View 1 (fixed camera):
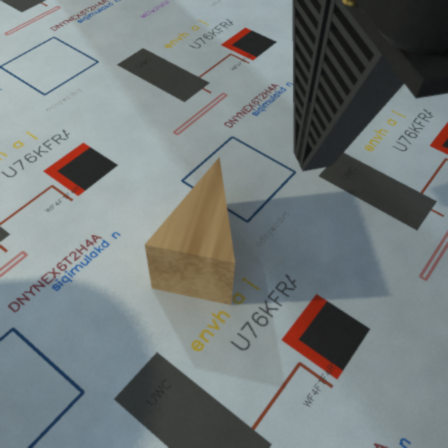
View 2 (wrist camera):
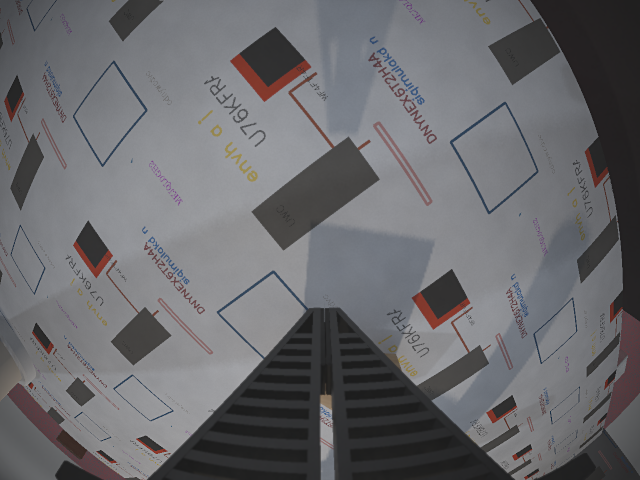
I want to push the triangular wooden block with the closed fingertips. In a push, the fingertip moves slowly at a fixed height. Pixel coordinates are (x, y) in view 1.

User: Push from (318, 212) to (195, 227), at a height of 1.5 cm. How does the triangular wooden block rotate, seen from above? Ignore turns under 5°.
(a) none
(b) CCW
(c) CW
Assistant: b
